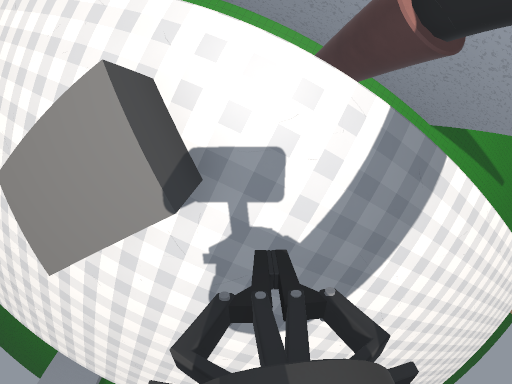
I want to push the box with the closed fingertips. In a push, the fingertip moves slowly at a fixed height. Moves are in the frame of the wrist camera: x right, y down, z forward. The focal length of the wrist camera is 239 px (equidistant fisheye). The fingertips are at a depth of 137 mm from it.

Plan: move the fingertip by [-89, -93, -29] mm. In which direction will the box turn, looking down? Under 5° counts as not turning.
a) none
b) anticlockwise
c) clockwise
b
